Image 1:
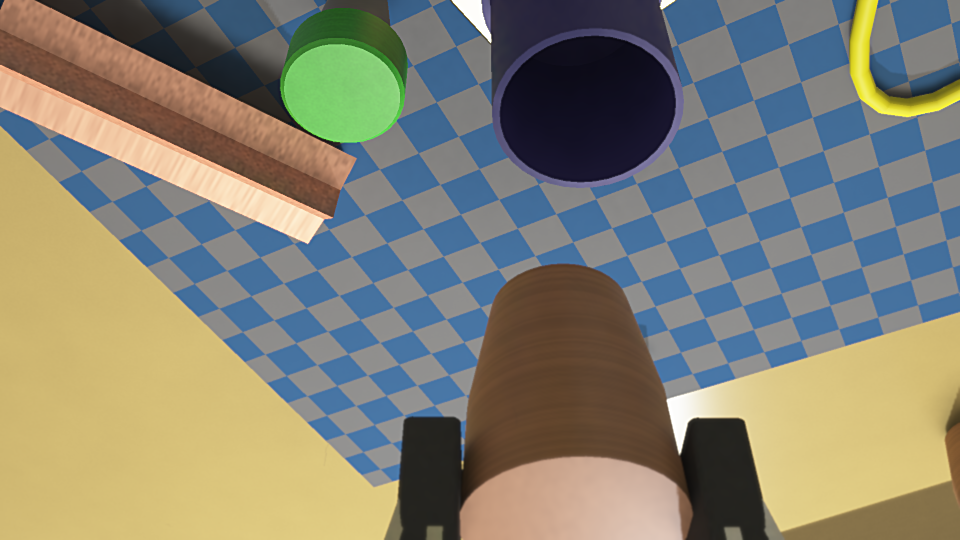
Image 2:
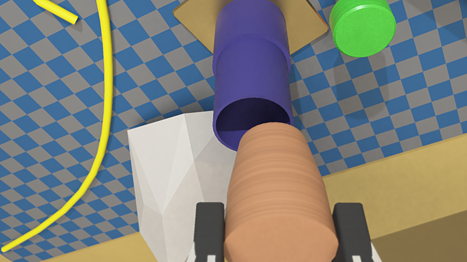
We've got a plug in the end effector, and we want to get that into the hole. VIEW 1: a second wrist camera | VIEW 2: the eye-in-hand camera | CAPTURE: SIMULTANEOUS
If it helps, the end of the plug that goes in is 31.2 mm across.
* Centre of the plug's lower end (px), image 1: (559, 313)
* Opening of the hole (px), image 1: (587, 113)
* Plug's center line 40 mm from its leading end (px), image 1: (574, 516)
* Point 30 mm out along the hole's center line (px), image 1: (602, 222)
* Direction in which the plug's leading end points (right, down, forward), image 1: [0.01, -0.69, 0.72]
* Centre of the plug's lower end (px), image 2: (272, 146)
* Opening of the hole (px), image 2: (253, 126)
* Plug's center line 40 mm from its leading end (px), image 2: (280, 245)
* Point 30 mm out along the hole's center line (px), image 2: (254, 180)
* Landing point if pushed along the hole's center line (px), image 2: (268, 90)
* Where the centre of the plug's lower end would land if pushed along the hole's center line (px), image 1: (550, 197)

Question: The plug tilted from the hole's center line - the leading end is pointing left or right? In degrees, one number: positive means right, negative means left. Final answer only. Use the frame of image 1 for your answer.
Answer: 0

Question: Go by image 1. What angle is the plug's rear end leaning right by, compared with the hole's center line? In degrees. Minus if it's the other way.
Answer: 0

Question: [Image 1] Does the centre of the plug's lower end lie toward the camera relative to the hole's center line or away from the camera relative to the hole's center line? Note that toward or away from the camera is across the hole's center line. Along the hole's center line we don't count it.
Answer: Away

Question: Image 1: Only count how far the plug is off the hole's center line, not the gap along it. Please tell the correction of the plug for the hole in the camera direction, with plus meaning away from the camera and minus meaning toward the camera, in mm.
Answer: -18.6 mm
